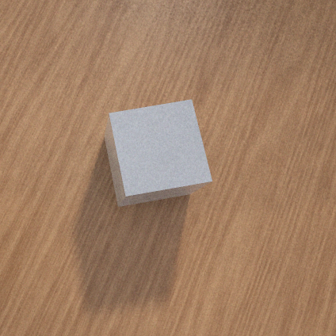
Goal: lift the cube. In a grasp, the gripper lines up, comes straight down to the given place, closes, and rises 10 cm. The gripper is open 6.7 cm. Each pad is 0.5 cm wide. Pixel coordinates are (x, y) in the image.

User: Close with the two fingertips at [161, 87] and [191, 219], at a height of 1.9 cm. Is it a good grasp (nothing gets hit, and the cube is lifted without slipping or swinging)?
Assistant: Yes
